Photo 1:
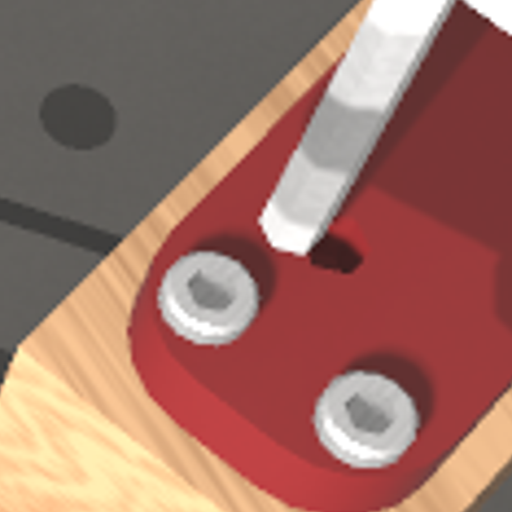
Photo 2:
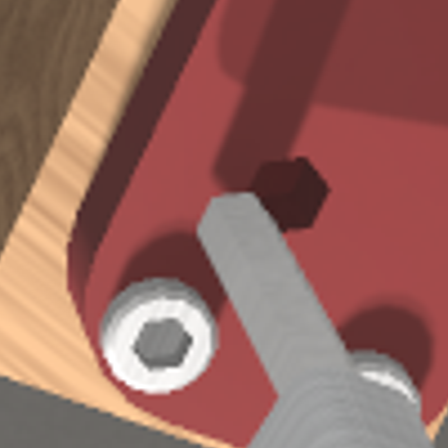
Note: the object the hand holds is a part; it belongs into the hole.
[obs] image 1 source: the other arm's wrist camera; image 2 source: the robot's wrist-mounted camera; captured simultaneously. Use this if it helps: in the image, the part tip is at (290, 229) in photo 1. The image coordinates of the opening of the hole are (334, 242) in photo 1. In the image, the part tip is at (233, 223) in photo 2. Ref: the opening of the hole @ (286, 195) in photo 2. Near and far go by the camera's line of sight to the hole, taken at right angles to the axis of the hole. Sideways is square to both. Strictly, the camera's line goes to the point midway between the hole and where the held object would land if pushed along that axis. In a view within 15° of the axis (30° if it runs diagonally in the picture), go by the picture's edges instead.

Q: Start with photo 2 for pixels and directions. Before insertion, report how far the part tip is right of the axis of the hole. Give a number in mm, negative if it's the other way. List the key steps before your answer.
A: Tip at (233, 223), hole at (286, 195)
Gap along the axis ≈ 1.5 mm
Pushed straight in, it lands at (228, 214)
Its miss has a component of 59.6 px left
Scale that way ≈ 16.86 px/mm
Offset = 59.6 / 16.86 = 3.5 mm
=> -3.5
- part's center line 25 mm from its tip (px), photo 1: (393, 40)
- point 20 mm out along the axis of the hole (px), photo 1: (418, 96)
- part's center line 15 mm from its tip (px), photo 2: (290, 330)
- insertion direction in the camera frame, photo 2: [-0.05, -0.34, 0.94]
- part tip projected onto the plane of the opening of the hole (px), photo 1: (285, 239)
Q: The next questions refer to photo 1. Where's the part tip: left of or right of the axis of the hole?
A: left
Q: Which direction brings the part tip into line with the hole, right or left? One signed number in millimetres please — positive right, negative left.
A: 3.2
